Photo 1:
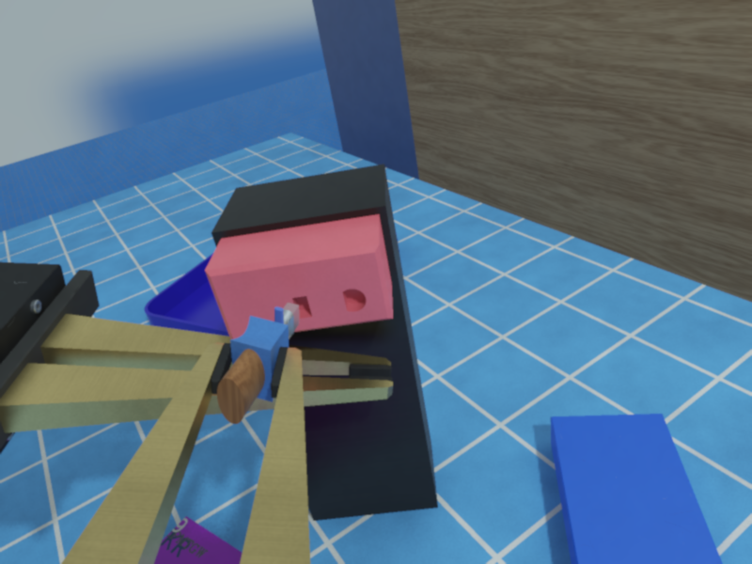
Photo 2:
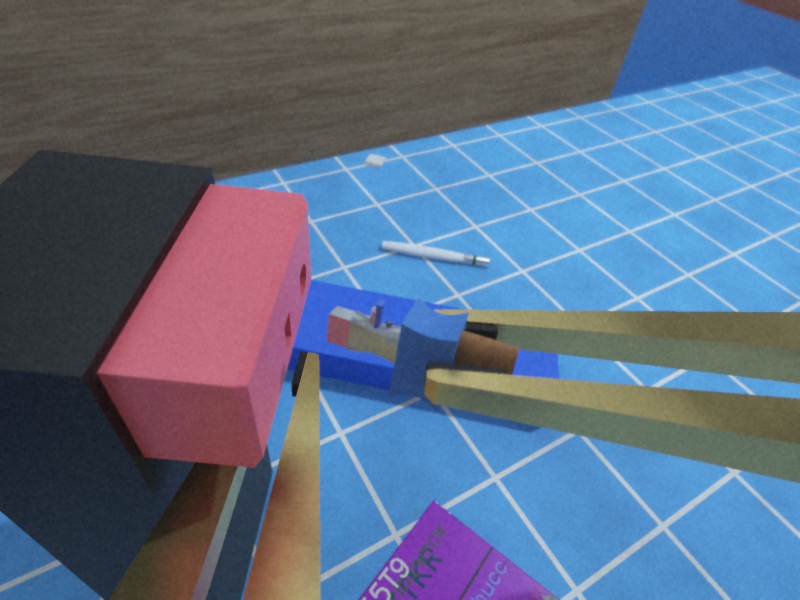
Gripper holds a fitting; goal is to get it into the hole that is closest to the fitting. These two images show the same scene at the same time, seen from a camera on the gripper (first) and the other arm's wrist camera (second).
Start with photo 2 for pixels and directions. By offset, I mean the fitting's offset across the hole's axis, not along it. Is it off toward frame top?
Yes
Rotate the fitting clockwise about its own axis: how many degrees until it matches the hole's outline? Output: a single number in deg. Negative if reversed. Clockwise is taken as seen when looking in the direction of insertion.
-14
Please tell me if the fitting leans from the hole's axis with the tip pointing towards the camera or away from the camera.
away
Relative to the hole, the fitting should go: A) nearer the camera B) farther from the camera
B
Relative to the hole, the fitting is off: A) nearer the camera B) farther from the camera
A
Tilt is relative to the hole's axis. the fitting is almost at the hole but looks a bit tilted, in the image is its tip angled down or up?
its tip is angled up.
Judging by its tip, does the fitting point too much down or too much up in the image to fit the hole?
up
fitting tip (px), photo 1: x=293, y=312
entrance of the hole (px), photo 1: x=302, y=307
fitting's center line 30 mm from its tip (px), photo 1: x=247, y=378
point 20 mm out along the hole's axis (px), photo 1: x=294, y=345
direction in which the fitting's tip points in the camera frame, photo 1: [0.29, -0.52, 0.80]
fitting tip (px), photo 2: x=331, y=323
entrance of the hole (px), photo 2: x=288, y=331
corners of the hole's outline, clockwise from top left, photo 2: x=289, y=311, x=291, y=335, x=287, y=351, x=284, y=327
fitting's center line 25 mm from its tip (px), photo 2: x=441, y=359
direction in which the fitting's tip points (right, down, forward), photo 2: [-0.94, -0.28, 0.20]
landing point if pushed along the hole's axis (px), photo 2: x=286, y=318
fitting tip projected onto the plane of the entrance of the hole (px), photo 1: x=297, y=295
